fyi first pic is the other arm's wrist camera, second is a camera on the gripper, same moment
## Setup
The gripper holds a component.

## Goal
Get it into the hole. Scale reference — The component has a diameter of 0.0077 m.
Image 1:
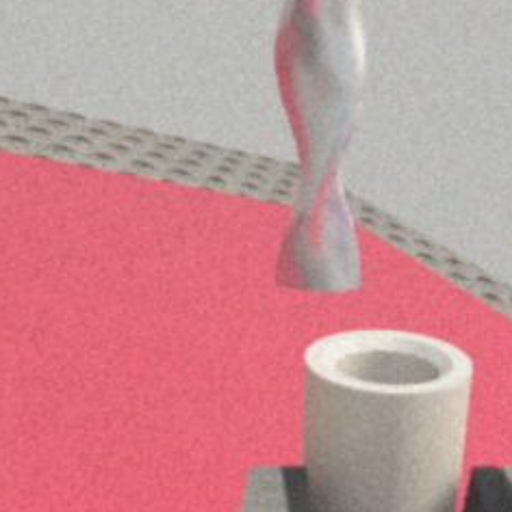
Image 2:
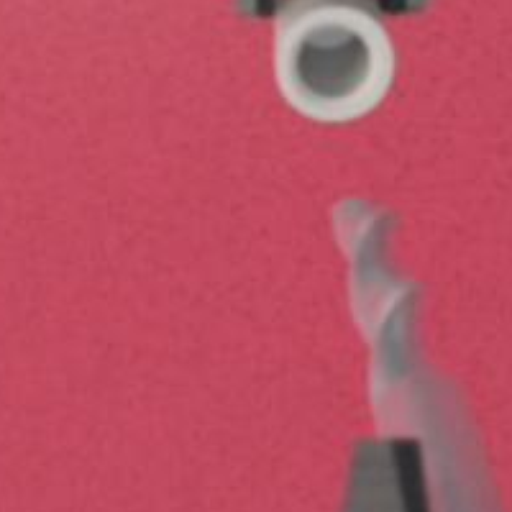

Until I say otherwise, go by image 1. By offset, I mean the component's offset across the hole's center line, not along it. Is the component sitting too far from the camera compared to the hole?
Yes

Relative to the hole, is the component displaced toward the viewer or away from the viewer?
Away from the viewer

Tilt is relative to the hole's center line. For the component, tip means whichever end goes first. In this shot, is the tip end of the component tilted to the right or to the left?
It's tilted to the right.

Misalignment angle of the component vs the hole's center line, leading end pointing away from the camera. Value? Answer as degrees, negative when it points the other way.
+2.6
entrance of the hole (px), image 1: (387, 359)
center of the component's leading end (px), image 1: (317, 284)
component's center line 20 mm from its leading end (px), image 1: (320, 57)
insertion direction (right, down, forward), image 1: [0.00, 0.92, 0.39]
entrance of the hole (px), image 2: (334, 65)
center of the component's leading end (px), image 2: (365, 213)
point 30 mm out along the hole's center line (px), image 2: (349, 172)
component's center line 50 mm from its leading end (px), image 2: (432, 454)
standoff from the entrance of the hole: 0 mm
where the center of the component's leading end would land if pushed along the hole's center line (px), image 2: (365, 212)
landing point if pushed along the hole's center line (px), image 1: (317, 287)

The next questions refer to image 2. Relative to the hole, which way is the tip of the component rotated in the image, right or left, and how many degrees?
Left, 2.5 degrees

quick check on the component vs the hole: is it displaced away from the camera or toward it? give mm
away from the camera, 17 mm
